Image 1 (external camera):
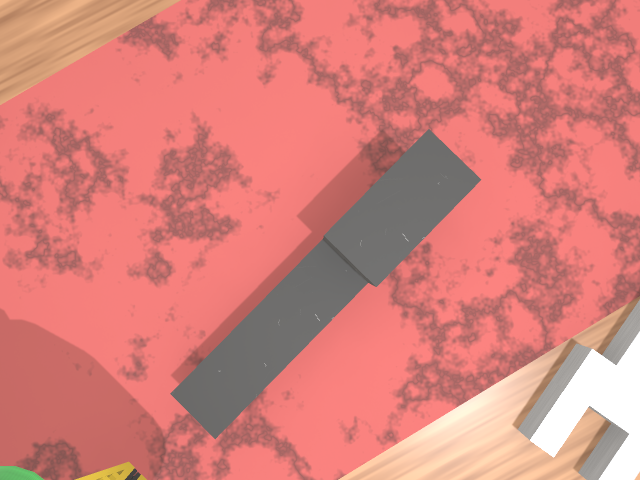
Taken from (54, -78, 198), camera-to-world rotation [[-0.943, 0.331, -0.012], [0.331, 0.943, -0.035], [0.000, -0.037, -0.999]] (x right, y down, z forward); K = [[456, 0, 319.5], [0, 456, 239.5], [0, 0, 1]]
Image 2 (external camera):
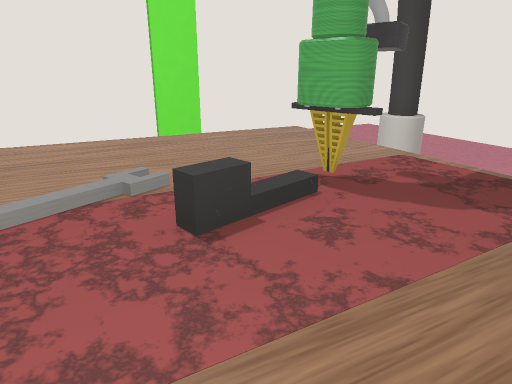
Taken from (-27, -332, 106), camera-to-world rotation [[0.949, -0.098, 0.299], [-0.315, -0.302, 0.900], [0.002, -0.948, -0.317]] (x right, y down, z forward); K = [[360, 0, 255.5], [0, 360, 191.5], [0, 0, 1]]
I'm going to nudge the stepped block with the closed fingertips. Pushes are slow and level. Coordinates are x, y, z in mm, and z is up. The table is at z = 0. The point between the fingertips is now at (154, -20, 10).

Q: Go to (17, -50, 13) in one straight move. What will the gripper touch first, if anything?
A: The stepped block
